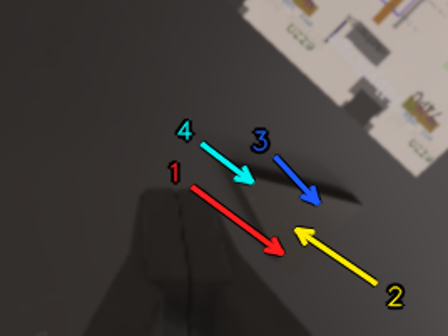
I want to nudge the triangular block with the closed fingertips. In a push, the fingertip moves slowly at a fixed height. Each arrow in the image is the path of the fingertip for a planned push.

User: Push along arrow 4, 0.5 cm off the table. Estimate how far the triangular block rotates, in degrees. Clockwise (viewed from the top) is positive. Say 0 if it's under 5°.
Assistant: 0
